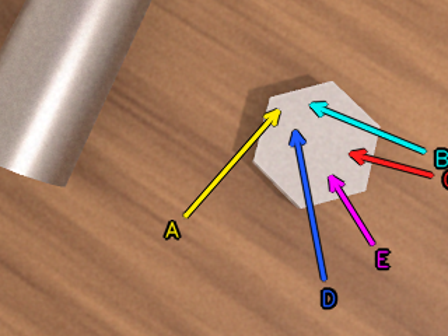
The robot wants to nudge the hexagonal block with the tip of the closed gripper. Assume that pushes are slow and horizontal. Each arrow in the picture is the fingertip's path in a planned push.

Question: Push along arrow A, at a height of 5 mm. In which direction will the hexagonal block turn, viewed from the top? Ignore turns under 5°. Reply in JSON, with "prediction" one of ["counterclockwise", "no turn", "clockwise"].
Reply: {"prediction": "clockwise"}
